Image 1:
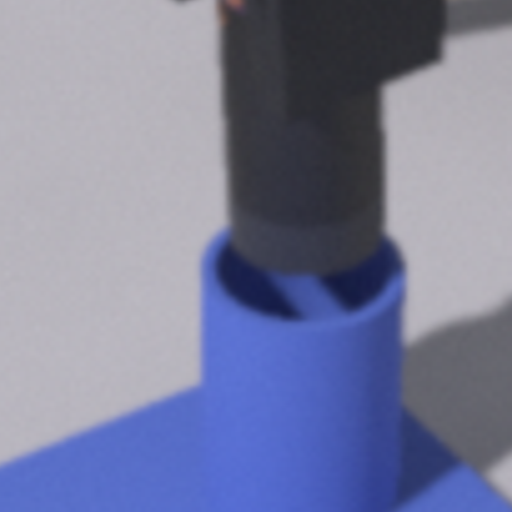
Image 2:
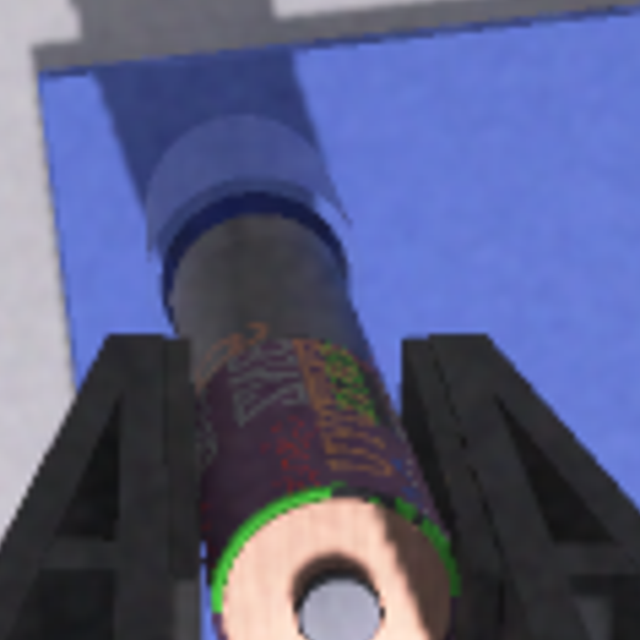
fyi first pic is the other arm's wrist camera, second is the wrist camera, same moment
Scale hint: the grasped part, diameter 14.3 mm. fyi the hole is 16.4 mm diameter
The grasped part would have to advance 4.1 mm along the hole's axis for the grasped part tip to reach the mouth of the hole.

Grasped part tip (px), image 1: (306, 229)
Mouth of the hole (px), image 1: (303, 266)
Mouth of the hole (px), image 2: (255, 284)
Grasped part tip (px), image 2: (257, 295)
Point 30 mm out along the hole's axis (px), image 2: (280, 410)
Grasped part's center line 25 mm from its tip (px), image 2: (289, 420)
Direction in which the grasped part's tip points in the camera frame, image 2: [0.01, -0.26, 0.97]
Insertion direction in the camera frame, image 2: [0.04, -0.20, 0.98]
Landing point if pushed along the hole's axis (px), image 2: (254, 281)
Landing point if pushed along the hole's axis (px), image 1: (306, 265)
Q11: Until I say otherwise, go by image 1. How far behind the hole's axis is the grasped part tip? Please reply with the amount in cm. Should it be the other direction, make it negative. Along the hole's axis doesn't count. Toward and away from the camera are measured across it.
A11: 0.02
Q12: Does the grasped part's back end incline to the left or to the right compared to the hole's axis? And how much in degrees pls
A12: 2° left
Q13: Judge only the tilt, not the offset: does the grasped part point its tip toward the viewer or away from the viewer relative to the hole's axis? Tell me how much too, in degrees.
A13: 3° away
